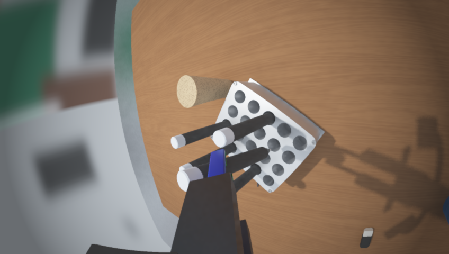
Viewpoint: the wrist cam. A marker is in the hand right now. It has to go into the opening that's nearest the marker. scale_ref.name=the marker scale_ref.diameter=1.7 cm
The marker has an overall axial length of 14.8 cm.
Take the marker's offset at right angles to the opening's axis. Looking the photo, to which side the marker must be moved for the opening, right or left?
Left
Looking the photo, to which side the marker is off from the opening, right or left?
Right
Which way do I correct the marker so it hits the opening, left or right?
left
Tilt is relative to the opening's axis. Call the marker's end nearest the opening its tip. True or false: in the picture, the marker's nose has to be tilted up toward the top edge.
True
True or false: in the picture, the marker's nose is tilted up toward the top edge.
False
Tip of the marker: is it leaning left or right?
Right.
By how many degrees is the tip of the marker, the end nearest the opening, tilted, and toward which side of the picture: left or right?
2.5° to the right
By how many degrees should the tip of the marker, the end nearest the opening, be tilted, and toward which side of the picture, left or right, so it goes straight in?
2.5° to the left
